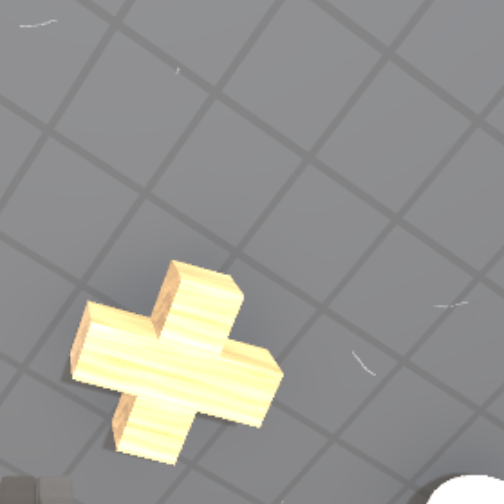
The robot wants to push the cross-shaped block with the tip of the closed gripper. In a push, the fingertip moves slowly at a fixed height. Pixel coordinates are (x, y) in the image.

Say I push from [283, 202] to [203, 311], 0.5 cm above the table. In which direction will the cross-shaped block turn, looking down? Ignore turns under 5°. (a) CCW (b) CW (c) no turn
c
